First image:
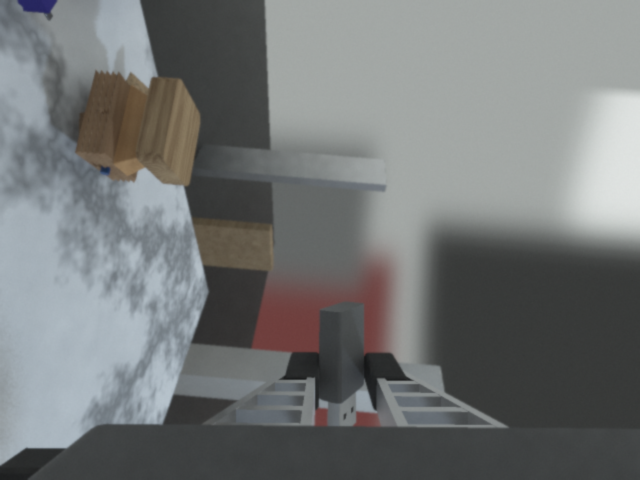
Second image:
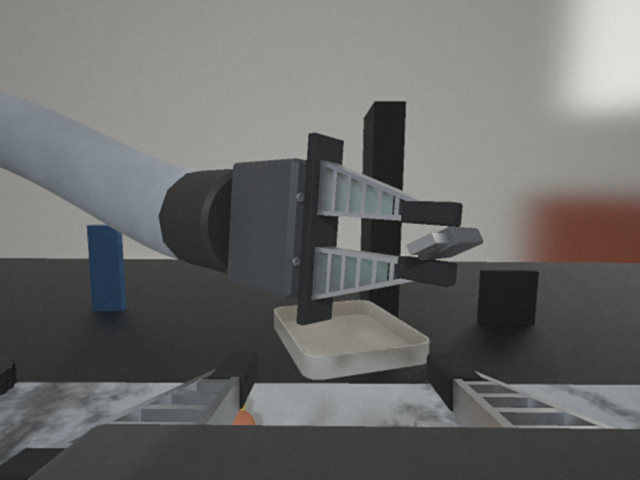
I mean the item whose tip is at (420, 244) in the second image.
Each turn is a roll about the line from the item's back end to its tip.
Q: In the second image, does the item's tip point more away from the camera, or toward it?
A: Toward

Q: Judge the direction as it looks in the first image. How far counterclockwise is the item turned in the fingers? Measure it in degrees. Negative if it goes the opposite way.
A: -29.7
